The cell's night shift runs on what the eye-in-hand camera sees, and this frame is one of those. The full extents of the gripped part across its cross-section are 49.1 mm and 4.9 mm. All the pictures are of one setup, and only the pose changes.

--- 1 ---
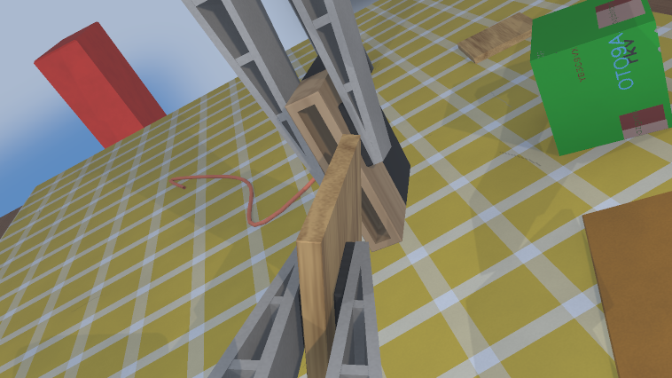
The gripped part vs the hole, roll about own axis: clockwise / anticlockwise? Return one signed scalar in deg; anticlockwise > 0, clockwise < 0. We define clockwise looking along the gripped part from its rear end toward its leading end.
-27
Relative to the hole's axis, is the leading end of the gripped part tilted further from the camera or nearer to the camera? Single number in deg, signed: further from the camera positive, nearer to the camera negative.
+2
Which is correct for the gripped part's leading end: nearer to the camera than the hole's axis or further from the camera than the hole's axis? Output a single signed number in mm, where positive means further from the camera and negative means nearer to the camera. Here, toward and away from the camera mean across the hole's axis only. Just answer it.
+4.4
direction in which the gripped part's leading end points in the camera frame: [0.04, -0.52, 0.85]

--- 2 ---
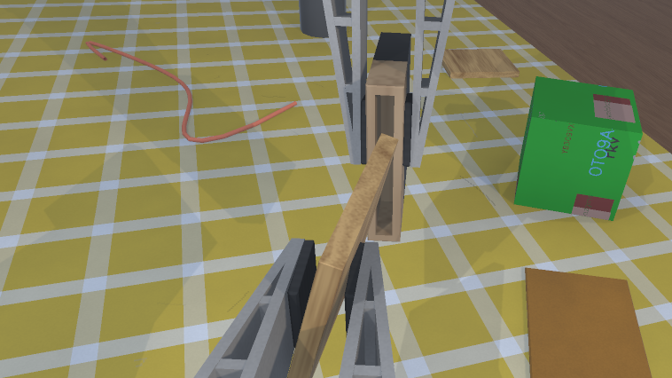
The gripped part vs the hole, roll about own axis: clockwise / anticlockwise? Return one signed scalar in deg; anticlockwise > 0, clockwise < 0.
-16
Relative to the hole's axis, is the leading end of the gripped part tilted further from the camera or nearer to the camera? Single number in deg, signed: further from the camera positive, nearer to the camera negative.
-3
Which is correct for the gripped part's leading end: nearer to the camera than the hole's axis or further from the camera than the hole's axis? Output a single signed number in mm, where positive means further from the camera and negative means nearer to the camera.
+3.0
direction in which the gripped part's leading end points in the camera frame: [0.16, -0.58, 0.80]

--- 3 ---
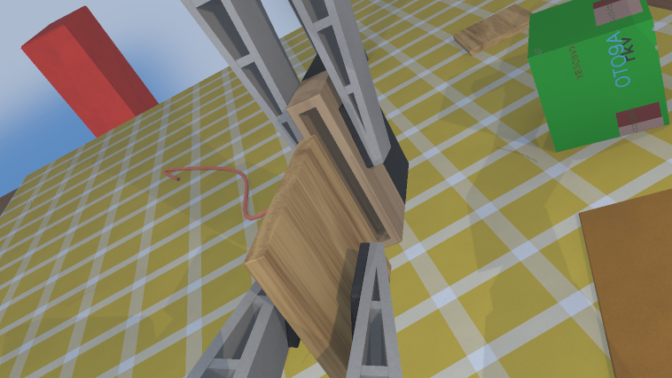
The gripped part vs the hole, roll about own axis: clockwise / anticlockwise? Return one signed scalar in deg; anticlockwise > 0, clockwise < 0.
0
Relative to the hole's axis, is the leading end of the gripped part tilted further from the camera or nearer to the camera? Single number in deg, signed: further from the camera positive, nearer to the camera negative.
0
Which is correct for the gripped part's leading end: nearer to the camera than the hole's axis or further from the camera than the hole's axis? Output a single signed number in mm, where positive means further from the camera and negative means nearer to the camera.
+2.4
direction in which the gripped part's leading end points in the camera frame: [0.02, -0.57, 0.82]
